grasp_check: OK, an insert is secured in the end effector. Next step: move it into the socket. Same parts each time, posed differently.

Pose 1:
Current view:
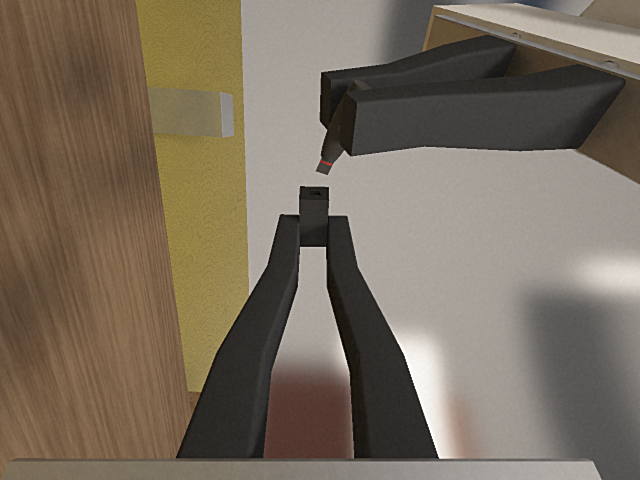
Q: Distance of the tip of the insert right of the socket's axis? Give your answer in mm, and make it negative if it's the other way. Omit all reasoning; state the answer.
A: 2.2
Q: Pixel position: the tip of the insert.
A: (321, 171)
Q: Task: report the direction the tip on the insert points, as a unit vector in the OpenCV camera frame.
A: [-0.37, 0.63, 0.68]

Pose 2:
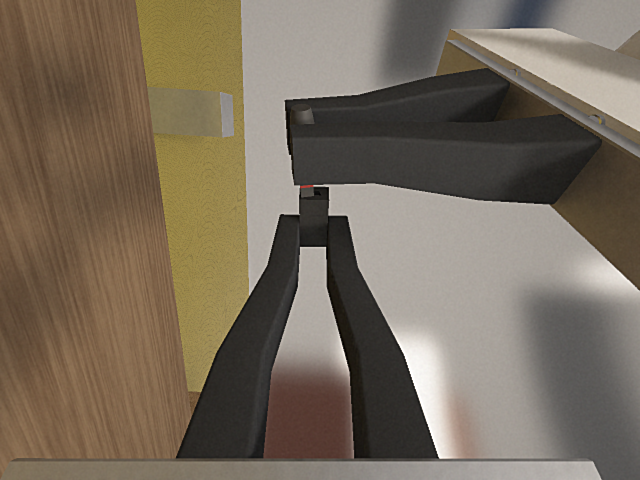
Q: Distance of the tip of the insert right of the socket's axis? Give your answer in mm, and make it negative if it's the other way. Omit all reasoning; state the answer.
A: -2.4
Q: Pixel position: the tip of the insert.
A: (307, 195)
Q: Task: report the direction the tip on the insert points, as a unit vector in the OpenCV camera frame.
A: [0.02, 0.71, 0.71]

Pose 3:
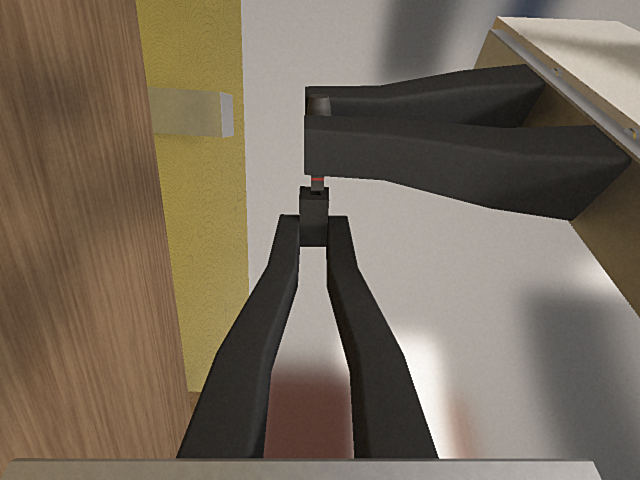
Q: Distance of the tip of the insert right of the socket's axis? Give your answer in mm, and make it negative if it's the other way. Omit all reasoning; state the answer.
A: 1.0
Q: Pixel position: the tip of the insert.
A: (317, 189)
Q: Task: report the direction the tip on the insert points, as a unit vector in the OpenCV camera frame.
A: [-0.03, 0.78, 0.62]
